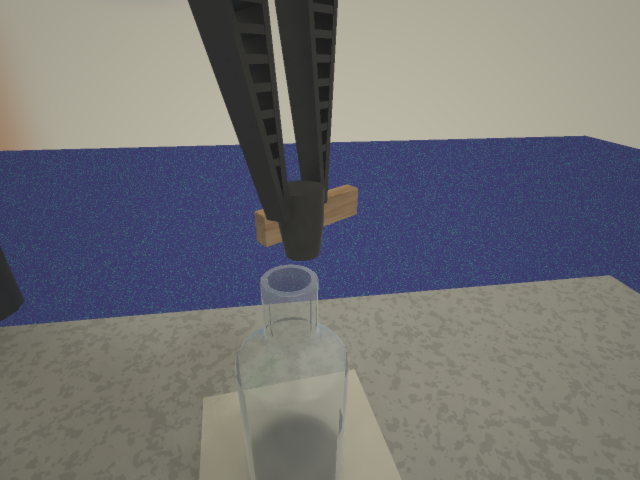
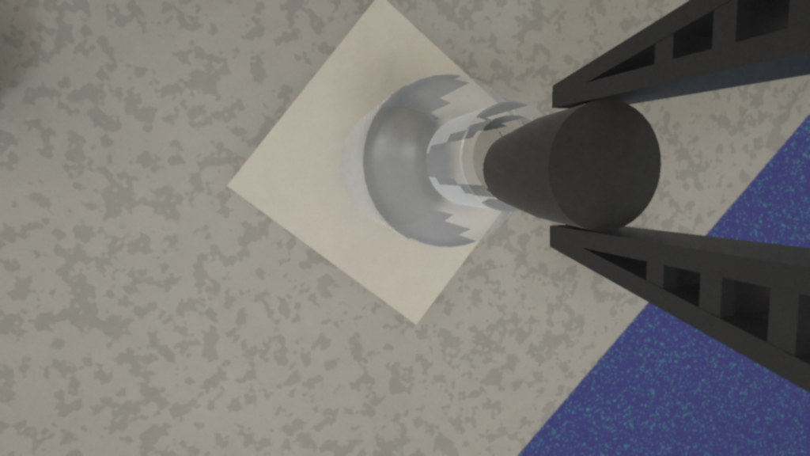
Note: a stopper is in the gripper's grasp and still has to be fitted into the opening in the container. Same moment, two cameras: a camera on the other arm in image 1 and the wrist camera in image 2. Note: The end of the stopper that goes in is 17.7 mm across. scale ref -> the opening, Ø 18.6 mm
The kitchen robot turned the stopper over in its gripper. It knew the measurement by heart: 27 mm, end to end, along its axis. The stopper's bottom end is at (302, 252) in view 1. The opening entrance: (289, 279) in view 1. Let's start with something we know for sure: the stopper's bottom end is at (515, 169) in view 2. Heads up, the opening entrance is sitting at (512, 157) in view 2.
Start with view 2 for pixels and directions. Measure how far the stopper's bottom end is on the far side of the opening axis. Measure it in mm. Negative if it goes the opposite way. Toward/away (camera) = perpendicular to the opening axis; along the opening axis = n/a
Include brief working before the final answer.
View 2: tip at (515, 169), opening at (512, 157)
View 1: tip at (302, 252), opening at (289, 279)
Let g be the gap along the axis, d the offset away from view 2's camera, and s the offset downward in view 2
s ≈ 2.5 mm
In view 2 it looks 0.6 mm out along the axis: 0.42 g + 0.91 d - 0.02 s = 0.6
In view 1 it looks 10.2 mm out along the axis: 0.84 g + 0.35 d + 0.42 s = 10.2
Solving: g = 13.1 mm, d = -5.3 mm
Final answer: -5.3
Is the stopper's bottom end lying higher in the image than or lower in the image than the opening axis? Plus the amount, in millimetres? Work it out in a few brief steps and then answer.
Tip at (515, 169), opening at (512, 157)
Gap along the axis ≈ 13.3 mm
Pushed straight in, it lands at (489, 169)
Its miss has a component of 11.2 px toward the bottom of the picture
Scale that way ≈ 4.55 px/mm
Offset = 11.2 / 4.55 = 2.5 mm
Final answer: 2.5 mm lower
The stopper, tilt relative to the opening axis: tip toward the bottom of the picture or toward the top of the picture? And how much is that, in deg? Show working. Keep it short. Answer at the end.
Tip at (515, 169)
20 mm back along its center line: (576, 167)
If it were straight, that would be at (572, 167)
The difference has a component of 0.1 px toward the top of the picture
At about 6.45 px/mm, that's 0.1 / 6.45 = 0.0 mm
Its rear end leans asin(0.0 / 20) = 0° that way
Final answer: 0°
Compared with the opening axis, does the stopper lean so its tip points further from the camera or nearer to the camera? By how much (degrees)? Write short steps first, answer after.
Tip at (515, 169)
20 mm back along its center line: (576, 167)
If it were straight, that would be at (572, 167)
The difference has a component of 4.9 px further from the camera
At about 5.78 px/mm, that's 4.9 / 5.78 = 0.8 mm
Its rear end leans asin(0.8 / 20) = 2° that way, so its tip points nearer to the camera
Final answer: 2° nearer
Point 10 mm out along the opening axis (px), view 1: (288, 258)
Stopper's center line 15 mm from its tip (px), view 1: (300, 218)
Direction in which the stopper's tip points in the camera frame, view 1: [0.03, 0.90, 0.44]
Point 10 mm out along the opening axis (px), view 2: (533, 155)
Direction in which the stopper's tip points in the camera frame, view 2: [-0.26, -0.10, 0.96]
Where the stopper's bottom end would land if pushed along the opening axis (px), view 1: (303, 280)
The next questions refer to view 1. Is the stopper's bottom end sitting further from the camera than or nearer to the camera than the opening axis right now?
Nearer
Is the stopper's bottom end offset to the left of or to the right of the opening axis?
Right
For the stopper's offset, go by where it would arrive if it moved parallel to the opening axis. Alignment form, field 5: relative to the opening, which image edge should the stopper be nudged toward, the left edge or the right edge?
Left edge
